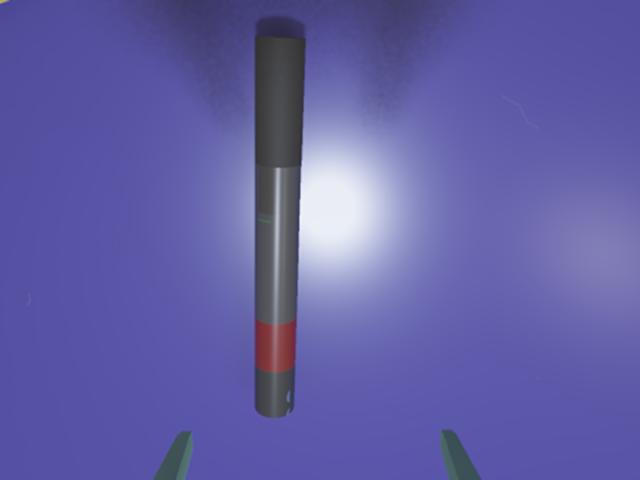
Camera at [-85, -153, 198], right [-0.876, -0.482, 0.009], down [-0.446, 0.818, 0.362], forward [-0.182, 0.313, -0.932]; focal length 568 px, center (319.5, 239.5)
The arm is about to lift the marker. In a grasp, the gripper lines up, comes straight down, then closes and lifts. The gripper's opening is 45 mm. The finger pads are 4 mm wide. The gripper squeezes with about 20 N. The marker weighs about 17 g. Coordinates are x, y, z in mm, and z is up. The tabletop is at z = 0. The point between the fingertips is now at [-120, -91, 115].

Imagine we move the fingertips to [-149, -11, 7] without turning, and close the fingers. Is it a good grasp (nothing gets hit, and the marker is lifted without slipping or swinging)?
No

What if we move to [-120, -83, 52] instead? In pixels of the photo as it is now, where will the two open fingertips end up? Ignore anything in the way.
[224, 309] and [380, 308]

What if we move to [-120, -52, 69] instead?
[168, 423] and [330, 422]
